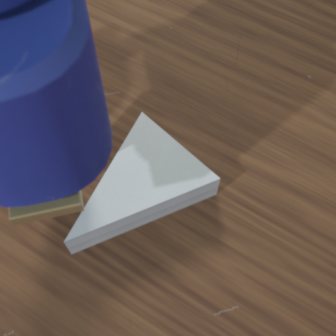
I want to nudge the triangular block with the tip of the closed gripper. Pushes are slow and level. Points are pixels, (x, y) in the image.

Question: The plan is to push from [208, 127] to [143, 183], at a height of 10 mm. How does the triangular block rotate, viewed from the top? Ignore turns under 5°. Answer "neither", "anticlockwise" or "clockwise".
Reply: neither
